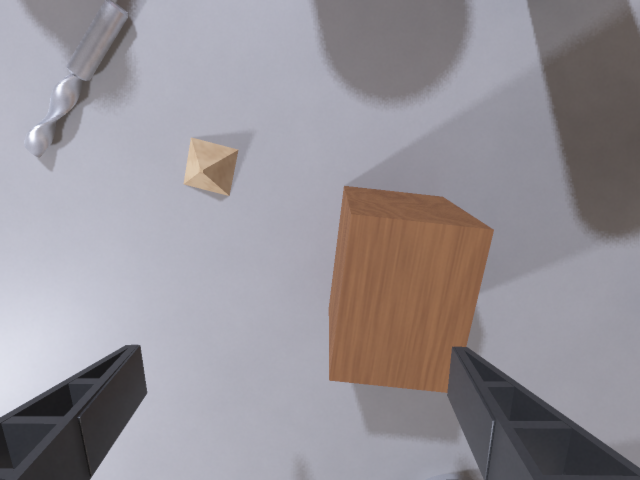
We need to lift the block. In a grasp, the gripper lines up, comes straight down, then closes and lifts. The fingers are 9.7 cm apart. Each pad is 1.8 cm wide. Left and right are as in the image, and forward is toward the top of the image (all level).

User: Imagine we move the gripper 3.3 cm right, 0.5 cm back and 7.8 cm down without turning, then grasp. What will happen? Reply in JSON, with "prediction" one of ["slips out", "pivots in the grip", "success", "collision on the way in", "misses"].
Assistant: {"prediction": "success"}

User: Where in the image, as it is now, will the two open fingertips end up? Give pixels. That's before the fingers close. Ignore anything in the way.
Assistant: (276, 287) and (468, 288)
